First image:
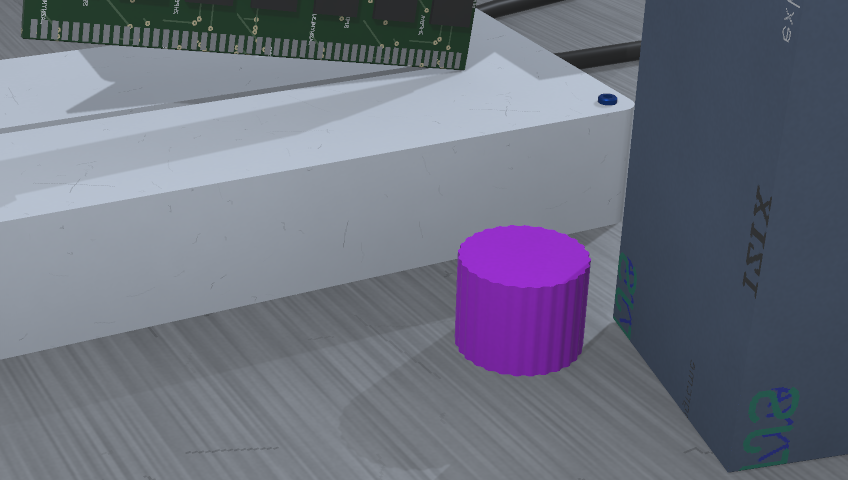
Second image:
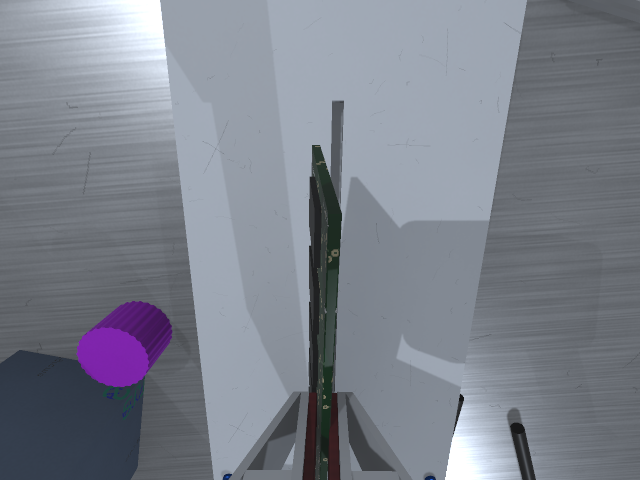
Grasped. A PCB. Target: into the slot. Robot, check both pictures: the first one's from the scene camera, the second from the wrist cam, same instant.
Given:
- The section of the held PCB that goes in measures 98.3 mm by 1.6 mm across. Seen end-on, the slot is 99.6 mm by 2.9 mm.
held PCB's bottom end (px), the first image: (261, 55)
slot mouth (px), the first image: (218, 98)
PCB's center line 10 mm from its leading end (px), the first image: (267, 8)
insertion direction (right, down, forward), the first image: [-0.02, 0.89, 0.46]
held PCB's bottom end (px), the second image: (313, 329)
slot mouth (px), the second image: (333, 285)
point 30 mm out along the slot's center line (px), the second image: (335, 348)
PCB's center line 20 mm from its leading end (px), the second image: (319, 395)
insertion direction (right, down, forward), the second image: [-0.01, -0.30, 0.95]
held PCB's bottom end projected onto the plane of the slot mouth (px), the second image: (315, 310)
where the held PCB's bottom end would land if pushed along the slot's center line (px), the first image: (263, 100)
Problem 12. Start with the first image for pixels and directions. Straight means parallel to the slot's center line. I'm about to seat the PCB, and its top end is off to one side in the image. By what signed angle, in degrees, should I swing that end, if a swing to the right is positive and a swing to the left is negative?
-9°
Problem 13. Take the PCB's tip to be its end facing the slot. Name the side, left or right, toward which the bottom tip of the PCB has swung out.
left
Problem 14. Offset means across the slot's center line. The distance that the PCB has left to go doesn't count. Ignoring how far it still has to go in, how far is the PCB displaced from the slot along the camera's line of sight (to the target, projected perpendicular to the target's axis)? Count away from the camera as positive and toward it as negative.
-2.4 mm
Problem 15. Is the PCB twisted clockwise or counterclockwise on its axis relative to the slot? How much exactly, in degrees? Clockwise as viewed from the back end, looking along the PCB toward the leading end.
0°
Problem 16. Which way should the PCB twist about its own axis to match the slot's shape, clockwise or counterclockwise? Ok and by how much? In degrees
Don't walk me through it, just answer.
0°
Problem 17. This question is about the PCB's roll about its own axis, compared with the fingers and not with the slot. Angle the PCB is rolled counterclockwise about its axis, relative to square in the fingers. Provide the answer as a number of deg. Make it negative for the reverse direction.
-1
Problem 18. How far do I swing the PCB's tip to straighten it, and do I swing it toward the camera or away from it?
9°, away from the camera
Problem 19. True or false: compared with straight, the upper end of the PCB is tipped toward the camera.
False
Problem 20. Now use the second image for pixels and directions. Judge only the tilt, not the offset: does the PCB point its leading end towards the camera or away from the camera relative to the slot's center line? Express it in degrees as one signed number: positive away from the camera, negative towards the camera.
-12
